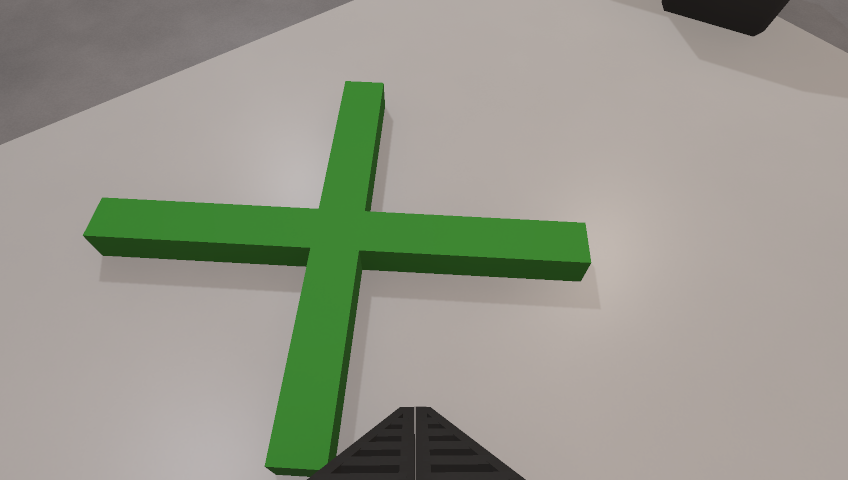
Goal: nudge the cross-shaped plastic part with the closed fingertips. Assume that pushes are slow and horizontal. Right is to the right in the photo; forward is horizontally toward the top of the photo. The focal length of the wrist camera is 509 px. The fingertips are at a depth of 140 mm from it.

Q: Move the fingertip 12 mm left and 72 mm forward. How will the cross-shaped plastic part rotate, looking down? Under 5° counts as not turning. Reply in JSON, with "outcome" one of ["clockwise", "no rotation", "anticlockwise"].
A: {"outcome": "anticlockwise"}

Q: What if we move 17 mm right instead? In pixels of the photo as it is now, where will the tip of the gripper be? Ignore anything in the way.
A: (475, 424)

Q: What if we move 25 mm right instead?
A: (505, 424)
